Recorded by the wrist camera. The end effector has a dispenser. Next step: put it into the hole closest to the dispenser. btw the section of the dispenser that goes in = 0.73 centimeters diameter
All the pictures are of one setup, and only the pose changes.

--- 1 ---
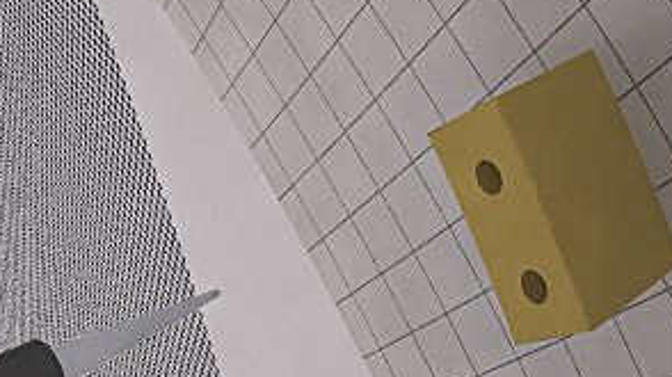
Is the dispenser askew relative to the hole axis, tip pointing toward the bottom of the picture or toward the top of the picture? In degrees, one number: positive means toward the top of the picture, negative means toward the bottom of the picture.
0
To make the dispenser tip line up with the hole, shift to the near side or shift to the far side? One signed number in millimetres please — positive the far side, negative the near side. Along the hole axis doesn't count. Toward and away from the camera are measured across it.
-5
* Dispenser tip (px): (218, 292)
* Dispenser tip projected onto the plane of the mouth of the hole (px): (465, 167)

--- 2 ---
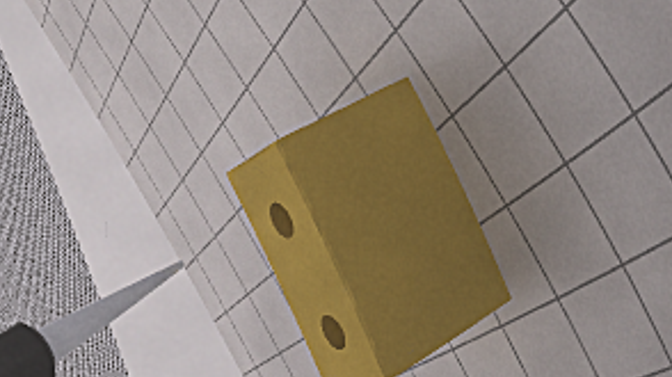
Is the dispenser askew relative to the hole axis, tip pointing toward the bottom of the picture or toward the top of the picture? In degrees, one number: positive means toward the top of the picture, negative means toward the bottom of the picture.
4
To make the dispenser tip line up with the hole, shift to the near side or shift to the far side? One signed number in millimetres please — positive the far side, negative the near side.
0
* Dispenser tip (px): (181, 264)
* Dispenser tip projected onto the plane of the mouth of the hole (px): (279, 214)

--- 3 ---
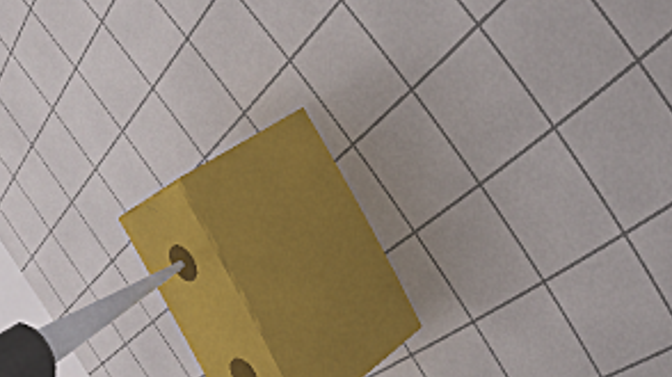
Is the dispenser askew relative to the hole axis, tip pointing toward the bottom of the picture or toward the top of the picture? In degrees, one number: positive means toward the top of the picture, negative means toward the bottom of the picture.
0
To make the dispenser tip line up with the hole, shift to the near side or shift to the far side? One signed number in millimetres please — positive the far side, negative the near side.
0
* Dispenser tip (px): (181, 264)
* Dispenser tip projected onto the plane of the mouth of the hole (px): (183, 263)

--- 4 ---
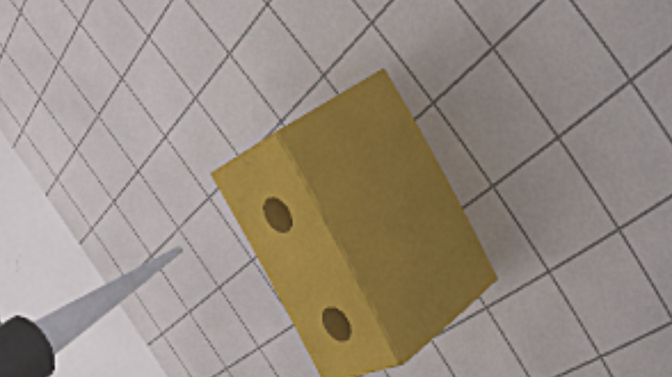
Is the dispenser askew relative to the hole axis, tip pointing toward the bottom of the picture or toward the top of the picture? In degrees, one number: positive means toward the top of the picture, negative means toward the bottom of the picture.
2
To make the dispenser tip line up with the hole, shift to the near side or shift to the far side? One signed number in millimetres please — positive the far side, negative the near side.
-3
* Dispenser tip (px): (180, 249)
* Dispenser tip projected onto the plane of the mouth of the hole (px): (257, 201)

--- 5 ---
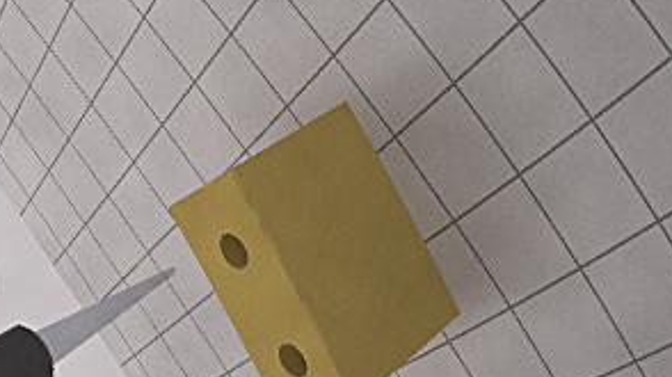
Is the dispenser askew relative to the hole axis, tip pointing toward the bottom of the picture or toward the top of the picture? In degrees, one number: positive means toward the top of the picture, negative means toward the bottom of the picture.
0
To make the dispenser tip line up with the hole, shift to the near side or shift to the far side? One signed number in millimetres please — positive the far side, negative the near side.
-4
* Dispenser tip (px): (173, 270)
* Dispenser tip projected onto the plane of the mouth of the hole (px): (216, 243)

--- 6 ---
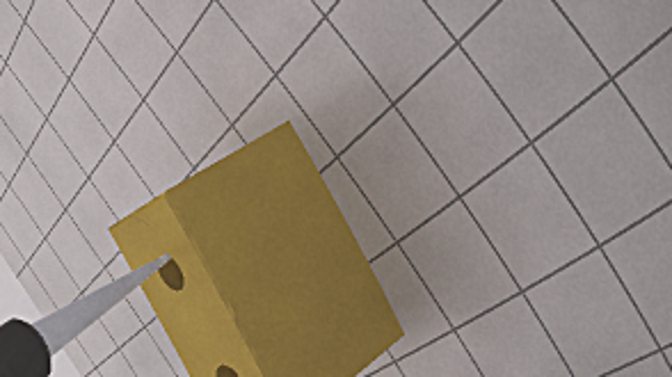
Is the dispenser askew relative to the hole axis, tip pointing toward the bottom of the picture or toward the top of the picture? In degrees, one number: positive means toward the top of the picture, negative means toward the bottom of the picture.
2
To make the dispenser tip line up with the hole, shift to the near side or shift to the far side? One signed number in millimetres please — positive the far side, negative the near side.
3
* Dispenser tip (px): (168, 256)
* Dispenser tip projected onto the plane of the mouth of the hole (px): (170, 255)

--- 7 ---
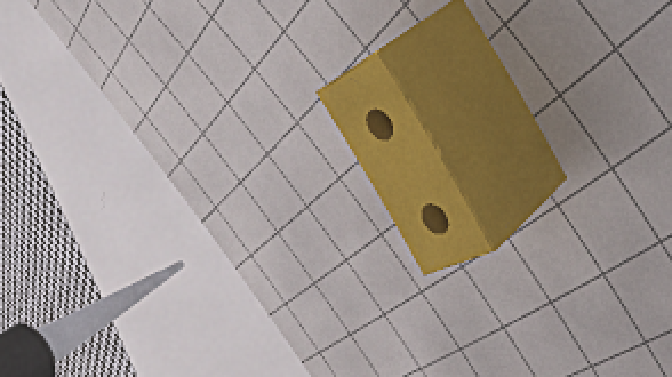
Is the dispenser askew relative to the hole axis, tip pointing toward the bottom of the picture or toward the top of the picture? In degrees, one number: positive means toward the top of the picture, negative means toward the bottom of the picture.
-2
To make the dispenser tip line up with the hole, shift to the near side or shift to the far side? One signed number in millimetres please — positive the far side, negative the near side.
0
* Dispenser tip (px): (181, 264)
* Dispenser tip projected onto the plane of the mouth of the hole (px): (378, 124)

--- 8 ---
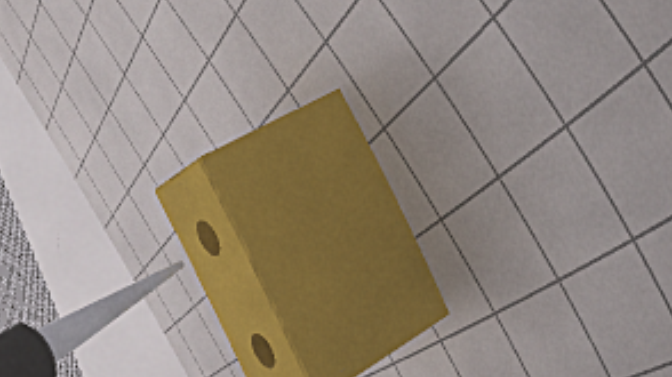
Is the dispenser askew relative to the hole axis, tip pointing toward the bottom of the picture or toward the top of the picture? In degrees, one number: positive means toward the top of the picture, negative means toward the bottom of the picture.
3
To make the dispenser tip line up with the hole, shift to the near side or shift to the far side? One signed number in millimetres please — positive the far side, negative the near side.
3
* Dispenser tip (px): (181, 264)
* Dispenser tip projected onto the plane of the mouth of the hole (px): (218, 244)
